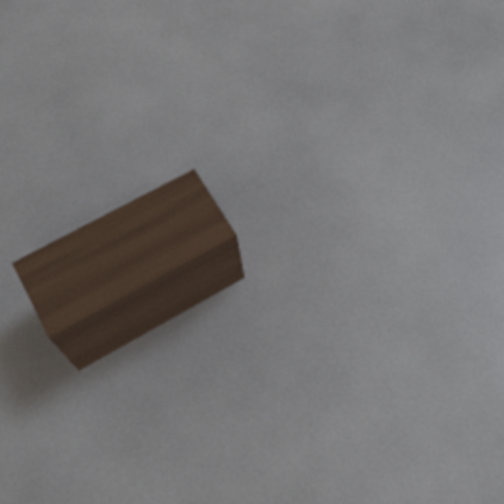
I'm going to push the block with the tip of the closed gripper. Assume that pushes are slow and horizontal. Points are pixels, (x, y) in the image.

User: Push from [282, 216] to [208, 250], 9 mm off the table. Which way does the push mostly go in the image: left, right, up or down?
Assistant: left

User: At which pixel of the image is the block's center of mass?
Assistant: [135, 270]

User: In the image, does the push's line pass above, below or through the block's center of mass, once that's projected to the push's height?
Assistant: Through it

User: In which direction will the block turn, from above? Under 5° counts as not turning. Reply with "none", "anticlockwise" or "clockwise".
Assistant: none
